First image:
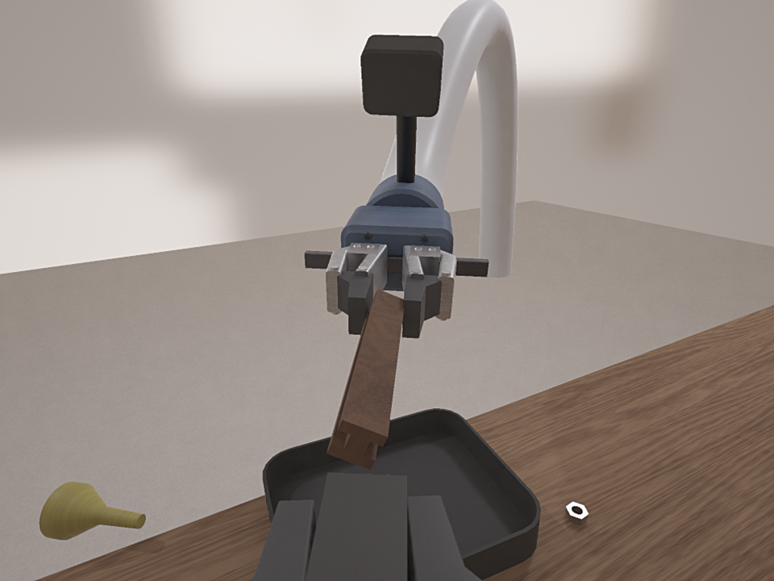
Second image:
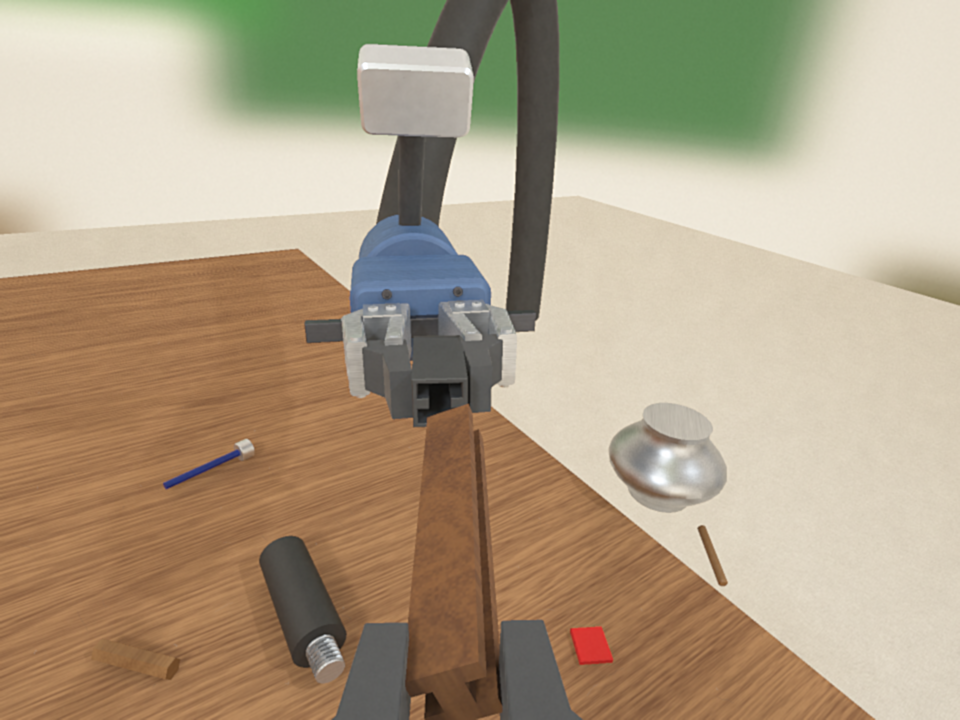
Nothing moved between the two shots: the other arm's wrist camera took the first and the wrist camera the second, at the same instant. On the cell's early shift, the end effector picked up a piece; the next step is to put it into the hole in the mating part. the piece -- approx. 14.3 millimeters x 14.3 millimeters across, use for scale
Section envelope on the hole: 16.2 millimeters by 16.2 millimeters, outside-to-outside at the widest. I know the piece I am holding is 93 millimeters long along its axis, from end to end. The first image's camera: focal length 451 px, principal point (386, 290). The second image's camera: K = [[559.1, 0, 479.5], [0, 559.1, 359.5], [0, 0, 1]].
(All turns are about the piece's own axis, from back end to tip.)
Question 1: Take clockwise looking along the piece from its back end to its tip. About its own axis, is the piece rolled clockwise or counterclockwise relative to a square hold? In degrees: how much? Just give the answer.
Counterclockwise, 21°
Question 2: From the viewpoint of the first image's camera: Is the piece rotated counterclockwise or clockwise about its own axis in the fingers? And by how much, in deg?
Clockwise, 21°
